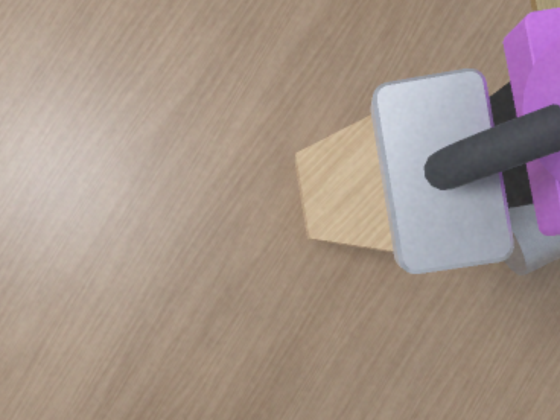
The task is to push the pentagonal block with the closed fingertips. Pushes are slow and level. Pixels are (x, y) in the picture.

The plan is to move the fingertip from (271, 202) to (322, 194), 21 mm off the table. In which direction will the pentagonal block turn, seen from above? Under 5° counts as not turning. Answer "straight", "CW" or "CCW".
straight
